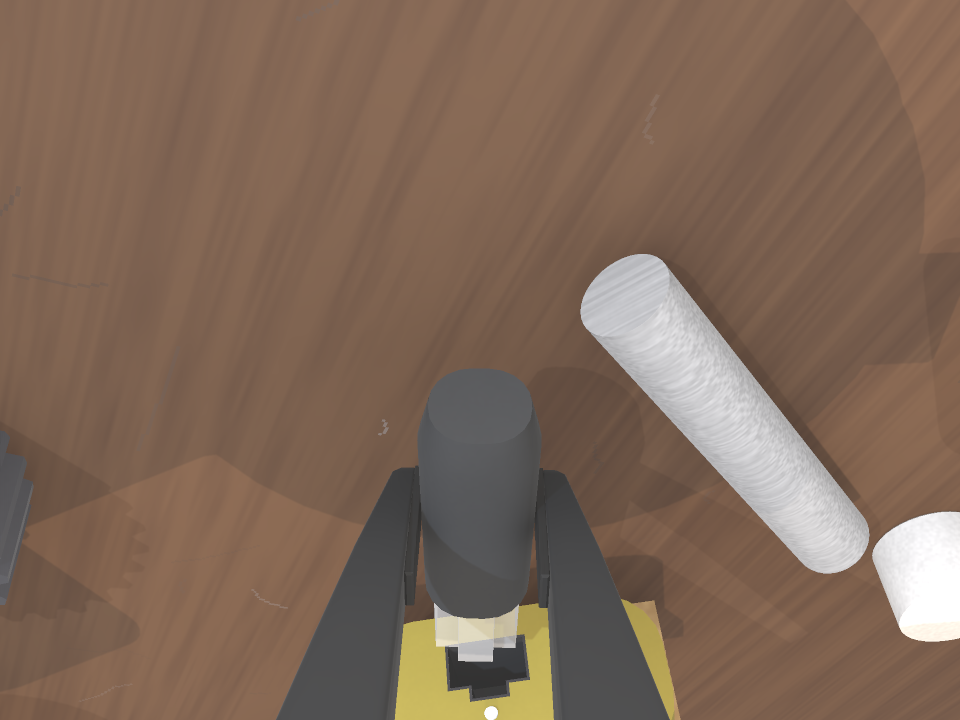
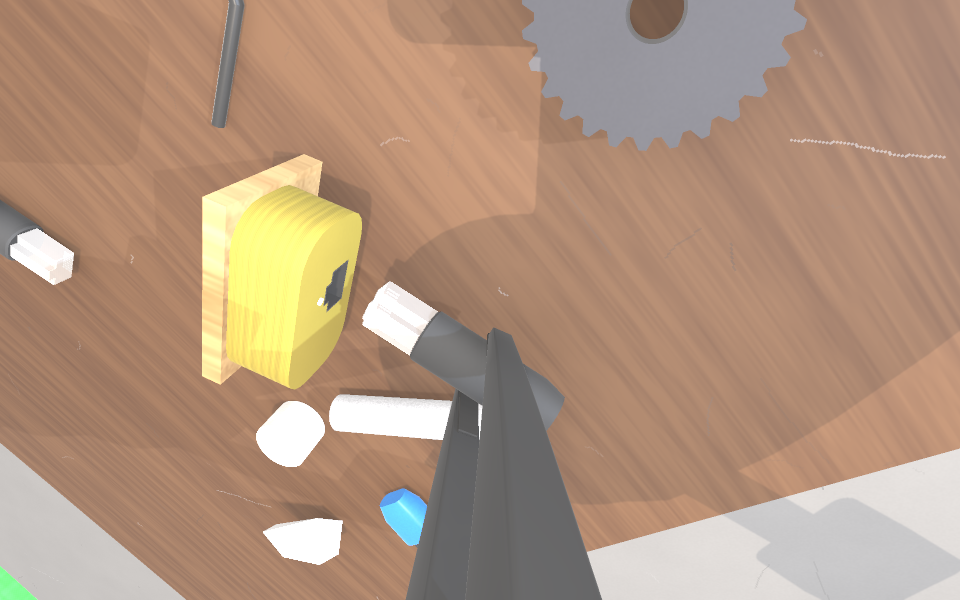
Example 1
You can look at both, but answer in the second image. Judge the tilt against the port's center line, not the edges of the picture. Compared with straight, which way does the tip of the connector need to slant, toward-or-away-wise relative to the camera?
Away from the camera
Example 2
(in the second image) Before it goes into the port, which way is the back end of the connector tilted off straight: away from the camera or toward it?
The back end is tilted 2° away from the camera.
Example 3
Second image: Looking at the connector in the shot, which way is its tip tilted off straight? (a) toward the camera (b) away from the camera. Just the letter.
a
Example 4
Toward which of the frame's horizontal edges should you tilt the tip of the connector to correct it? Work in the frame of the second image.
Toward the bottom edge
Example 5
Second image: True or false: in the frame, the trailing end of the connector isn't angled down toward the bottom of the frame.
False
